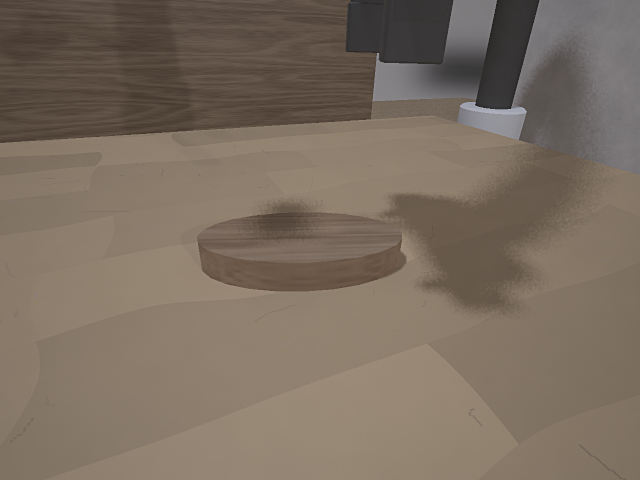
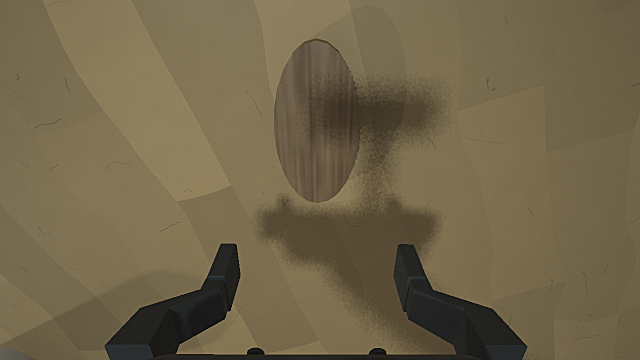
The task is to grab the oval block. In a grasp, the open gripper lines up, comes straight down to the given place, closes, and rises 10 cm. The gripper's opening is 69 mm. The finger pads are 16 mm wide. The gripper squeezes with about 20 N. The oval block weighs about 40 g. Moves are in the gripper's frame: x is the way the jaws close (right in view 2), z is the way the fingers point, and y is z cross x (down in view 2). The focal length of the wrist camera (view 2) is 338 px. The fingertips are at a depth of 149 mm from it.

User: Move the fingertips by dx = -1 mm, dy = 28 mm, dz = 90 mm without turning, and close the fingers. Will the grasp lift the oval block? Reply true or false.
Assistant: false
